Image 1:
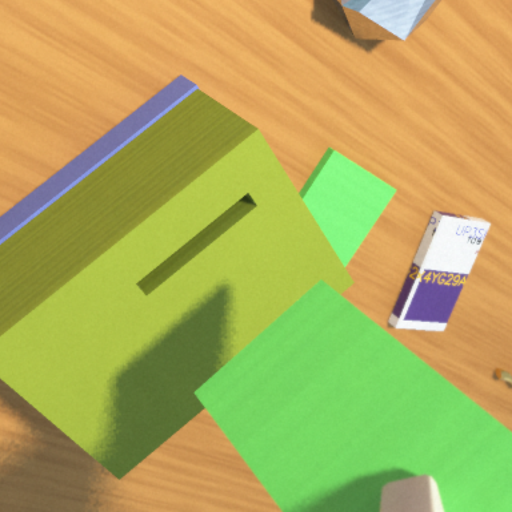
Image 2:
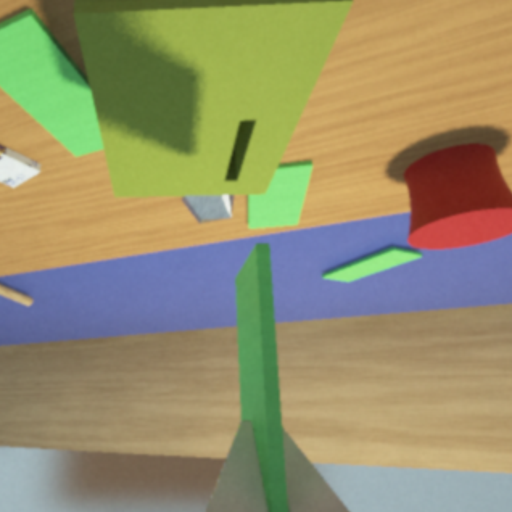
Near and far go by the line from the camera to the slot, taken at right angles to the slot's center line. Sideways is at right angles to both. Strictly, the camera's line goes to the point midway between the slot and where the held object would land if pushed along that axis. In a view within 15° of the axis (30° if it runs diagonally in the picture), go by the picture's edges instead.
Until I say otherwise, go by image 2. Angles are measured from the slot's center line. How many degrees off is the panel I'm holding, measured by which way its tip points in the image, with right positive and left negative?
2°
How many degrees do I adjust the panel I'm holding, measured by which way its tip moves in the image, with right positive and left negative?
-2°
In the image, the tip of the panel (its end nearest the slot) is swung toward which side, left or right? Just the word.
right
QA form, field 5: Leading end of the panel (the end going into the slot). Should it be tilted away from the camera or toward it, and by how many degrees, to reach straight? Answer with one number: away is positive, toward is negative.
2°
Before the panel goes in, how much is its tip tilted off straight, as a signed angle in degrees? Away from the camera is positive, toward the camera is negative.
-2°
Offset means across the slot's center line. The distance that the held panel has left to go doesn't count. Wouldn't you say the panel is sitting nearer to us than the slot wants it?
Yes
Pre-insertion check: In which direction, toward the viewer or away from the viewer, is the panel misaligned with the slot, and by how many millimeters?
Toward the viewer, 3 mm
